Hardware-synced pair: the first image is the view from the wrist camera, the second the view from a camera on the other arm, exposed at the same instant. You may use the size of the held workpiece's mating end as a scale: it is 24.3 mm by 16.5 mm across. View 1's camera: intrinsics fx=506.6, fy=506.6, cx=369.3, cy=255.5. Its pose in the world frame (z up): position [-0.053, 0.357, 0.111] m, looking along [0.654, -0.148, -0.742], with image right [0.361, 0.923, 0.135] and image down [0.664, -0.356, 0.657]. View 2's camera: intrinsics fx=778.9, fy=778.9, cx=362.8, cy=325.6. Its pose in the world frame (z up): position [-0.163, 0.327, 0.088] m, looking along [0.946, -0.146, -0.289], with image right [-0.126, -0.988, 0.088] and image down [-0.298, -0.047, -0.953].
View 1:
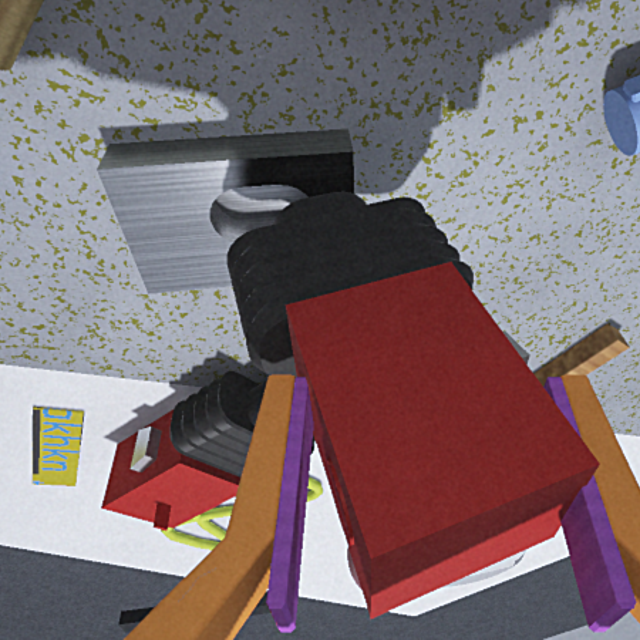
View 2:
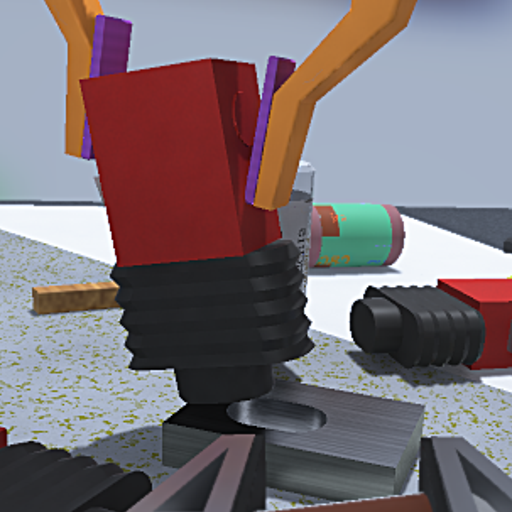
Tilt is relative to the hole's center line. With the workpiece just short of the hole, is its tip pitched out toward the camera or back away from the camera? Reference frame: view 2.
Out toward the camera
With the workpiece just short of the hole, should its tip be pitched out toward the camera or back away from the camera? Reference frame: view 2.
Back away from the camera
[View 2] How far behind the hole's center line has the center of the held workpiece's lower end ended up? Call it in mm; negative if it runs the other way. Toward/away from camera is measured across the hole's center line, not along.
5.9
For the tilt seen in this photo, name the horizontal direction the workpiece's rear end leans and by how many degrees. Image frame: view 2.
Left, 12°
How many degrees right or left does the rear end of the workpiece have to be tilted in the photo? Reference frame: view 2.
12° right.
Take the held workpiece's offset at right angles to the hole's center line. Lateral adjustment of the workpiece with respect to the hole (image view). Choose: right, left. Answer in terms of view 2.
Right
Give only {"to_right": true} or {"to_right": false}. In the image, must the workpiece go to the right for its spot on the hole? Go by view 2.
{"to_right": true}
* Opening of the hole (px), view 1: (263, 216)
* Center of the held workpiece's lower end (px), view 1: (320, 222)
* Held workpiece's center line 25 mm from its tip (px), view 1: (354, 292)
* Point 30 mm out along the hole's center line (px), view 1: (259, 308)
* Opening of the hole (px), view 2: (277, 414)
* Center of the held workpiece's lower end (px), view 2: (227, 392)
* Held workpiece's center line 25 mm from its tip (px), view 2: (210, 293)
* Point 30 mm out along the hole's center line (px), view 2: (284, 294)
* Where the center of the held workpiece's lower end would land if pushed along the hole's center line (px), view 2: (227, 402)
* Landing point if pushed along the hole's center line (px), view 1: (319, 215)
